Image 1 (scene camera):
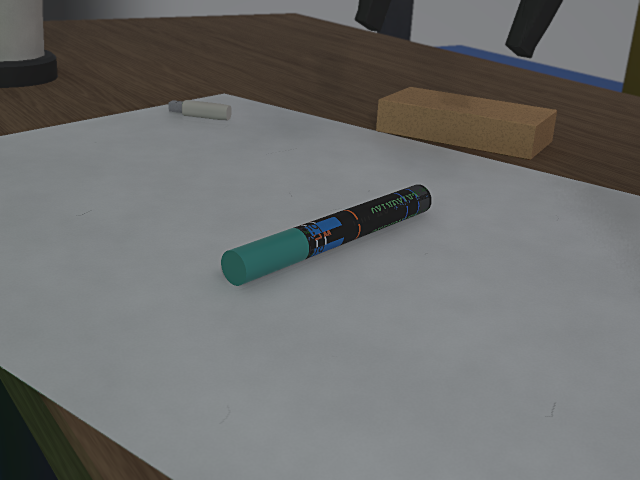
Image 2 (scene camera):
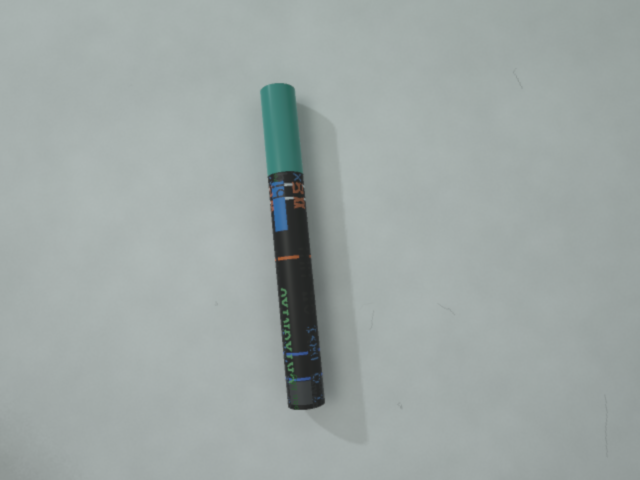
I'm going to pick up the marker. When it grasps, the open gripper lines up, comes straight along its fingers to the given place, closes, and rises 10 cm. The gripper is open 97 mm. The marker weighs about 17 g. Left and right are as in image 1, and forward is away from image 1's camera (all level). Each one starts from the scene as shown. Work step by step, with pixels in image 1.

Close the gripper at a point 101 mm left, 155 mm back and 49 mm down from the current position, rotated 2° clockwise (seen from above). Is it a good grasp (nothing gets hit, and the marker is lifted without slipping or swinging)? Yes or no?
Open fingertips: (173, 167) and (320, 228)
Their height above the table: 39 mm
Way in: clear.
Between the pads: nothing. They close 22 mm short of it.
Answer: No

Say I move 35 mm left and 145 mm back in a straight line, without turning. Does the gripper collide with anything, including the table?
Path of the gripper's tip: (437, 38) to (400, 86)
Height above the table: 87 mm to 87 mm
Nothing is in the way.
Answer: No

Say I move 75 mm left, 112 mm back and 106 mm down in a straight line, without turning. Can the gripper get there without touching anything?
Path of the gripper's tip: (437, 38) to (298, 277)
Height above the table: 87 mm to -19 mm
After 136 mm, a finger hits the table at (265, 196).
Answer: No
